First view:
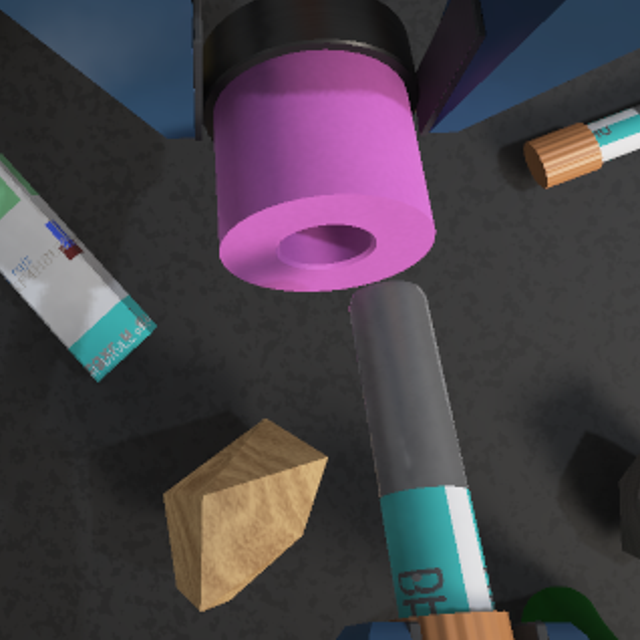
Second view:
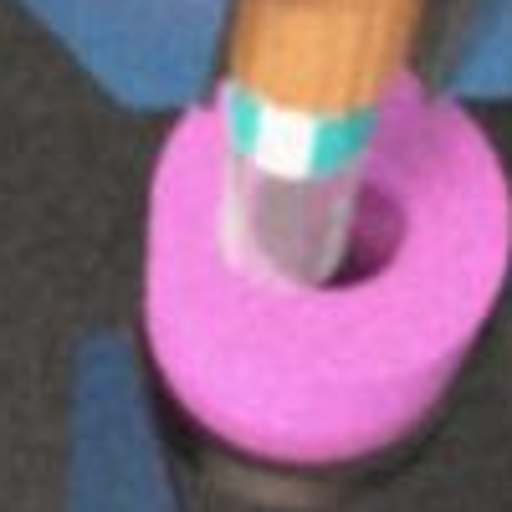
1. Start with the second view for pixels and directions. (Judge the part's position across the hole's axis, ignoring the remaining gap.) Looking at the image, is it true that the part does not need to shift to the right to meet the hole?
No
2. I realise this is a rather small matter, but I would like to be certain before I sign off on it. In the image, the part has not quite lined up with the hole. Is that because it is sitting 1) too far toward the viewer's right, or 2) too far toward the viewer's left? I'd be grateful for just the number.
2
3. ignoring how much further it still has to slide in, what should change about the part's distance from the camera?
make it farther
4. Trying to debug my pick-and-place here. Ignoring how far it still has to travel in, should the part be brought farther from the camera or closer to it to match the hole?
Farther
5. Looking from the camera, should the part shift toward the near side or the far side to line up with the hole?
Far side
